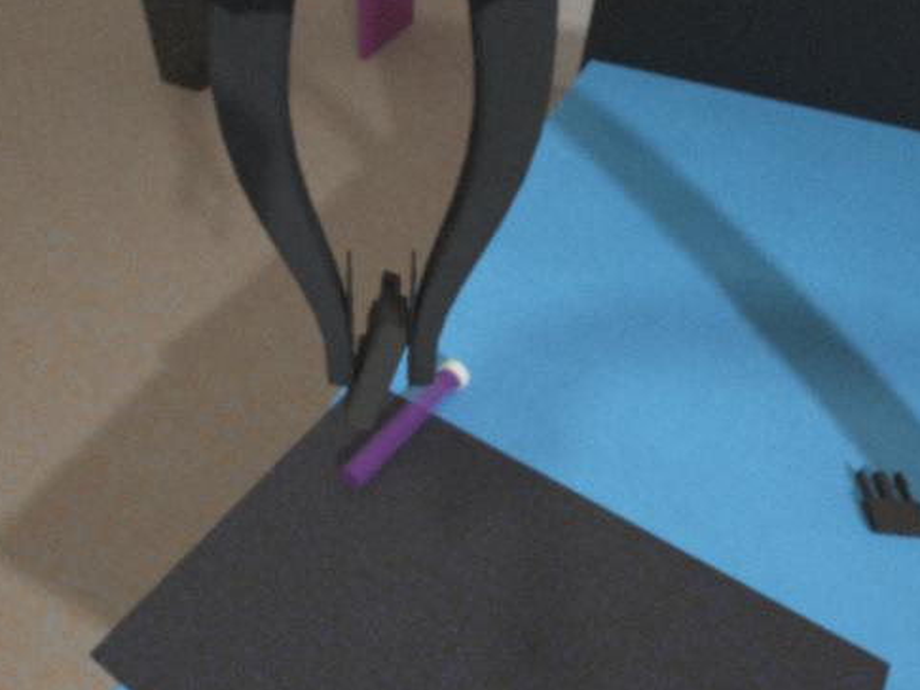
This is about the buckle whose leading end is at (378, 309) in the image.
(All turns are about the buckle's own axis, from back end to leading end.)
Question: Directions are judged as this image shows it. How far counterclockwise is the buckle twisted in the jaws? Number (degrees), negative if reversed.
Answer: -19

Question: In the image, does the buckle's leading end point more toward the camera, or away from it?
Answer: away

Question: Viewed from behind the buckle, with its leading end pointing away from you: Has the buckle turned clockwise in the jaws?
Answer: yes
